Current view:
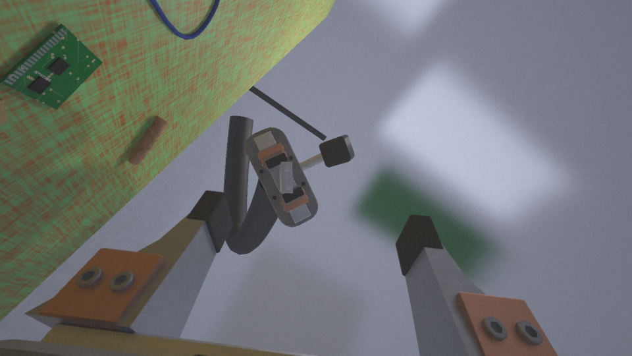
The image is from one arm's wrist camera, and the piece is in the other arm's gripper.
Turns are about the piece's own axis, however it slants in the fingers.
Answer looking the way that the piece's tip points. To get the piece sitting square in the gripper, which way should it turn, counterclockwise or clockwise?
Clockwise
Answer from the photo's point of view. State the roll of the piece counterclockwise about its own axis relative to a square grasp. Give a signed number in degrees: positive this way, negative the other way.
-24
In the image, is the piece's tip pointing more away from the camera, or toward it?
Toward
